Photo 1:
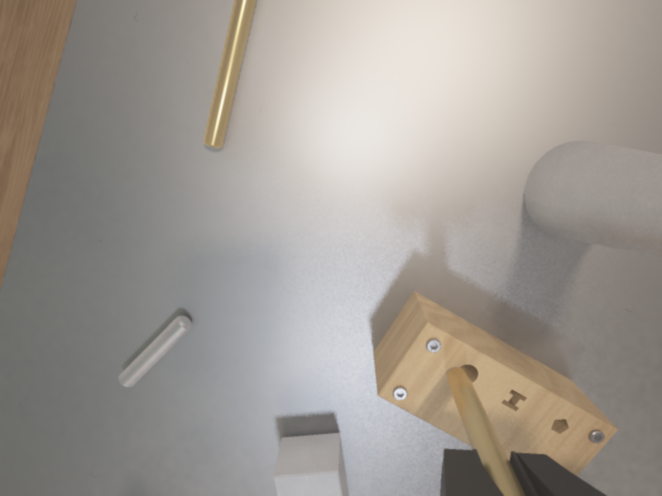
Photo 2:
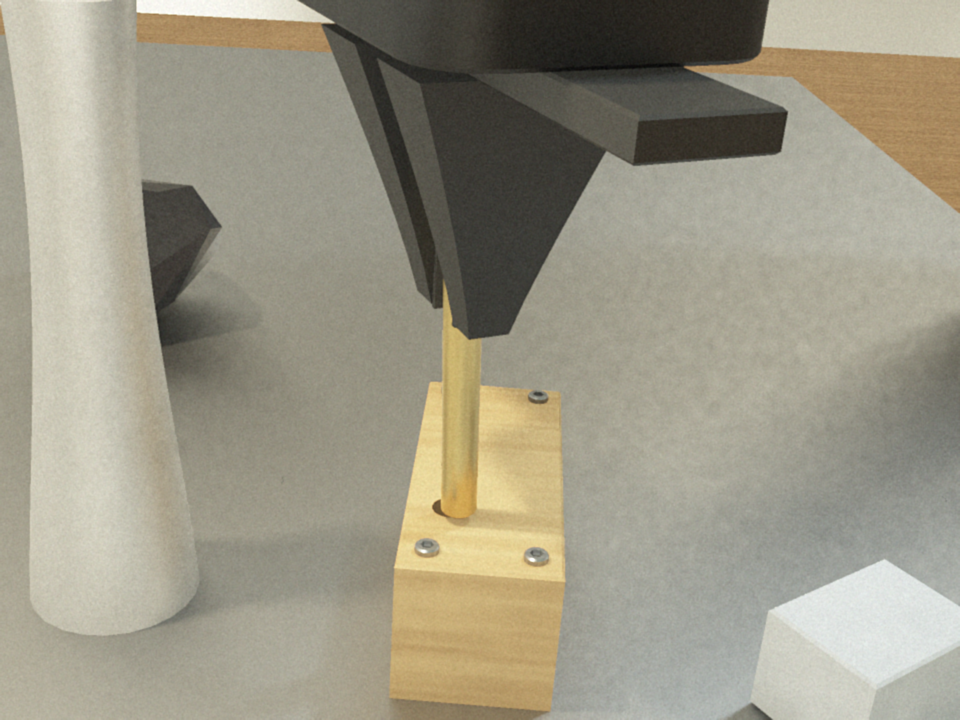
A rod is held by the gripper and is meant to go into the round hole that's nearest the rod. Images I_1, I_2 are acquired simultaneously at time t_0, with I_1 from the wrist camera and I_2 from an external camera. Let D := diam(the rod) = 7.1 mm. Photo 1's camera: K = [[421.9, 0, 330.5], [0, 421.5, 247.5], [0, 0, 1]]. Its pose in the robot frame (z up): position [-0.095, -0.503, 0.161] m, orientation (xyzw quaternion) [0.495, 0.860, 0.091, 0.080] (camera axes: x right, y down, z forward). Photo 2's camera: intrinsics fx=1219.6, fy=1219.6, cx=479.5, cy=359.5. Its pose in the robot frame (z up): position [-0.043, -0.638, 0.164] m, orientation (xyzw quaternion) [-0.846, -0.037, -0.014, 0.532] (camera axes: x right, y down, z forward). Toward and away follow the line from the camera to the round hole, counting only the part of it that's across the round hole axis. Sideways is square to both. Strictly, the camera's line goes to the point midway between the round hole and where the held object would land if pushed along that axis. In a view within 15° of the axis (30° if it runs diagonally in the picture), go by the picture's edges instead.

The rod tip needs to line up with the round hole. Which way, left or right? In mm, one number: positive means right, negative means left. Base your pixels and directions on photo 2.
-2
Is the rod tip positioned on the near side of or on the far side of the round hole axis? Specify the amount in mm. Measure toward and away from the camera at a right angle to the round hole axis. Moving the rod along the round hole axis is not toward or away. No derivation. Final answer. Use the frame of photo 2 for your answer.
3 mm to the near side
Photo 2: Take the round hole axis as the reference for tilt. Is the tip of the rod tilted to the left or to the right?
The tip is tilted to the right.
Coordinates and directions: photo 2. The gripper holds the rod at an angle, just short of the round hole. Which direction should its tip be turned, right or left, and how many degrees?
Left, 2 degrees
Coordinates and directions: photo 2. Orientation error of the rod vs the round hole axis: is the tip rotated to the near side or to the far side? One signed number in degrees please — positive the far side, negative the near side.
5
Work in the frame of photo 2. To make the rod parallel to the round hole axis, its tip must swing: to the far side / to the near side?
Near side
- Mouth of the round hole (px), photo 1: [467, 374]
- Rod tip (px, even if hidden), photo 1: [457, 376]
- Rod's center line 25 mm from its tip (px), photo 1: [474, 419]
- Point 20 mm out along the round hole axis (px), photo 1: [485, 410]
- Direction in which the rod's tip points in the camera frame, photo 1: [0.10, -0.16, 0.98]
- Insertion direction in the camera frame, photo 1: [0.05, -0.24, 0.97]
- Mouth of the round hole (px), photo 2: [450, 507]
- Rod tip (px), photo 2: [458, 509]
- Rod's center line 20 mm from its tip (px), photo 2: [460, 425]
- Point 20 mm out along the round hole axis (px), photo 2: [455, 419]
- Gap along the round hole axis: 2 mm
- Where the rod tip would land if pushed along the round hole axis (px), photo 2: [458, 516]
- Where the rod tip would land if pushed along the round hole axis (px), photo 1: [456, 374]
